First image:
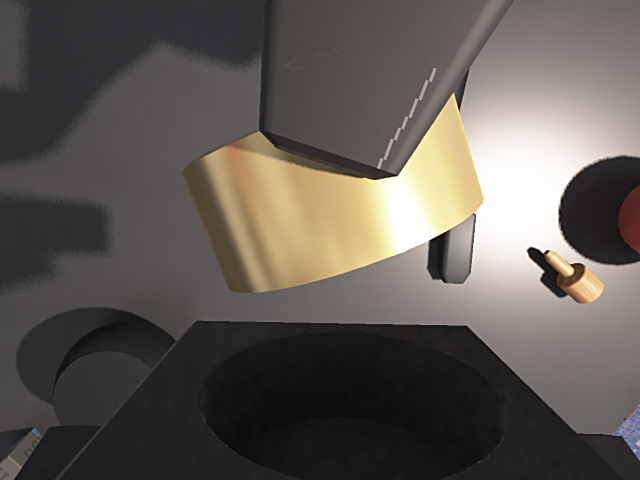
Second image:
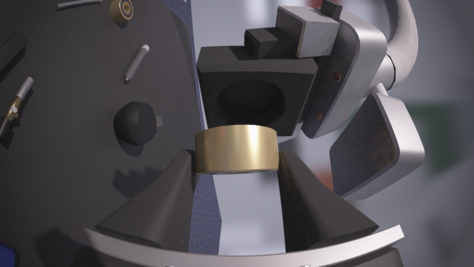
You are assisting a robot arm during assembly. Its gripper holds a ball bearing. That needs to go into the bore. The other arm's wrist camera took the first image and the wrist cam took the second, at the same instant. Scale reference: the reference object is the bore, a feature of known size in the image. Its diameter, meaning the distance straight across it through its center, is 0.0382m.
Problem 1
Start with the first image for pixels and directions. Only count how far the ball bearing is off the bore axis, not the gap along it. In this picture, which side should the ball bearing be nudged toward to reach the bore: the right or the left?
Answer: It should be nudged toward the right.
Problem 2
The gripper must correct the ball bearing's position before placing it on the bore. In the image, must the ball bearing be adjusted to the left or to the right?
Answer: To the right
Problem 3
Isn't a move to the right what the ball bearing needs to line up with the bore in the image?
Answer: Yes
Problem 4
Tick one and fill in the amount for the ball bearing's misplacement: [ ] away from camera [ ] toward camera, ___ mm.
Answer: Away from camera, 8.3 mm
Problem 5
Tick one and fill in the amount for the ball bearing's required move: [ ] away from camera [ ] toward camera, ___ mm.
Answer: Toward camera, 8.3 mm
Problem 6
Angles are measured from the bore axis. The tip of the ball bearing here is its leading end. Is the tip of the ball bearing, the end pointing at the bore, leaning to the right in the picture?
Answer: Yes
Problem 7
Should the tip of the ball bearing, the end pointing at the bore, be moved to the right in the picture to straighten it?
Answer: No
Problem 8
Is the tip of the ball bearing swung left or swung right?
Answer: It's swung right.
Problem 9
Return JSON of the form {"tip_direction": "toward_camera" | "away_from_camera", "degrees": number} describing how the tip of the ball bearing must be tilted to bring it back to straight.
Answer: {"tip_direction": "toward_camera", "degrees": 4}
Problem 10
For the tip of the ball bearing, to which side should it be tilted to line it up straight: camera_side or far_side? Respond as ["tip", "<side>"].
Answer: ["tip", "camera_side"]
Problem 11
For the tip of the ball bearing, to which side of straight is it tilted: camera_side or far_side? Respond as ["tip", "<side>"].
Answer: ["tip", "far_side"]
